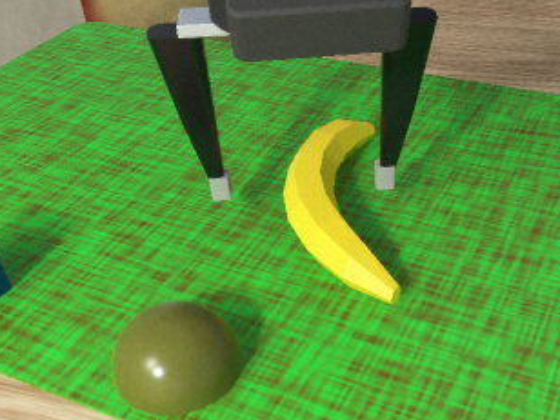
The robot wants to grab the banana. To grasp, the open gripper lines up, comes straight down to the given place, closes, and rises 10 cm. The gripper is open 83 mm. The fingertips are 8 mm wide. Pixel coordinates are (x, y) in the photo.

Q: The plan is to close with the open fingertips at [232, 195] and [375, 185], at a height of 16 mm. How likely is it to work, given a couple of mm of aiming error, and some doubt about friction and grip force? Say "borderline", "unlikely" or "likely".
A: borderline
